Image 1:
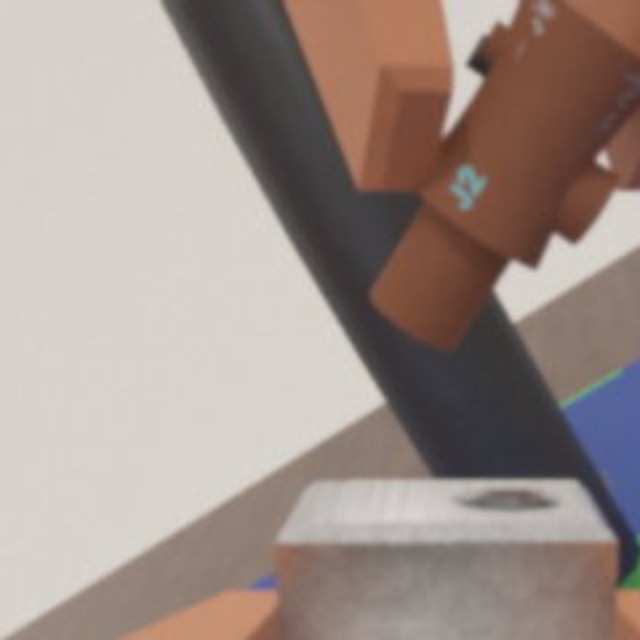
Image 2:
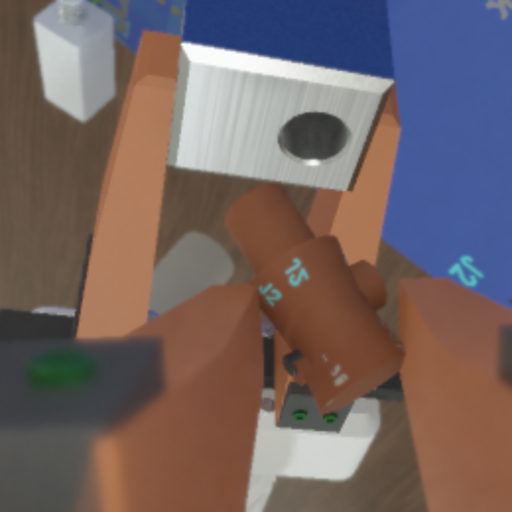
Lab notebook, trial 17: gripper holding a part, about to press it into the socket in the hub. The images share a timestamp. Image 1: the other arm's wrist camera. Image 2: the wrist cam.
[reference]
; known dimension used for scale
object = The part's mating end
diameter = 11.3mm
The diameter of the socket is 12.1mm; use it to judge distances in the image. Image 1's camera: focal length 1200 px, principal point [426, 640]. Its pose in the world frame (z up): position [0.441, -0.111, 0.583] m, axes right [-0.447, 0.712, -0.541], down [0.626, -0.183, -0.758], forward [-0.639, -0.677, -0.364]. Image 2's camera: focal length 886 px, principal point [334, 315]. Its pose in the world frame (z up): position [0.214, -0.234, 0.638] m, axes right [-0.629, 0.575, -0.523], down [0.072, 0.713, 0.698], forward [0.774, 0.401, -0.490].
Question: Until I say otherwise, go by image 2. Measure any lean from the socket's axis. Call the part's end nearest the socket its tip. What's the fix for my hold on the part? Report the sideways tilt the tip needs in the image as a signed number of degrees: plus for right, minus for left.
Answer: 31°
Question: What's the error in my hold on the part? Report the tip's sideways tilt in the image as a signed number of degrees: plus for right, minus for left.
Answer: -31°
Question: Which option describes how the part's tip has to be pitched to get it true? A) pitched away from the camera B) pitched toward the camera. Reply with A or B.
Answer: A
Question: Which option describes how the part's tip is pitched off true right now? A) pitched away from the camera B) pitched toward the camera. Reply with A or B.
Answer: B
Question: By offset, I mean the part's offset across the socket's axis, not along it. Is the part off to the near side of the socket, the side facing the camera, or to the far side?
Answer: near
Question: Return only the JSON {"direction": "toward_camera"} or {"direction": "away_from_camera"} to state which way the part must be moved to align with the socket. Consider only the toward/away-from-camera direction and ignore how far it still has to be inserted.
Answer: {"direction": "away_from_camera"}
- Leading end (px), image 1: [411, 322]
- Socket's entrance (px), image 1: [509, 499]
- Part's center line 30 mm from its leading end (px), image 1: [568, 75]
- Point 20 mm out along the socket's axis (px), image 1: [511, 320]
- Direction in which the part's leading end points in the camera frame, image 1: [-0.54, 0.74, 0.40]
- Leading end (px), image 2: [253, 204]
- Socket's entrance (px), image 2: [314, 139]
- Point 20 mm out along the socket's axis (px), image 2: [316, 224]
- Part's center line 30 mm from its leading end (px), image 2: [350, 357]
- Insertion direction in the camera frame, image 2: [-0.03, -0.82, 0.57]
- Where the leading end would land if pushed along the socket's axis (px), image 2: [255, 119]
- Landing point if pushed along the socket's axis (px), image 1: [413, 496]
